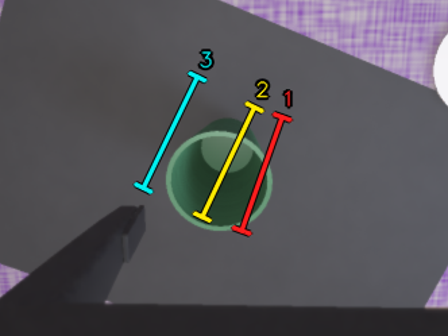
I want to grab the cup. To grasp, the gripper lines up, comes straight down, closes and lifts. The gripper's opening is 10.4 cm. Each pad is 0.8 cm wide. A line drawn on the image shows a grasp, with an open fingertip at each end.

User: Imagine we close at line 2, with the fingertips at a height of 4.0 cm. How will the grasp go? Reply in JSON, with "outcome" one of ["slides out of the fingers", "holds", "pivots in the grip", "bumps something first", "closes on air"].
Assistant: {"outcome": "holds"}
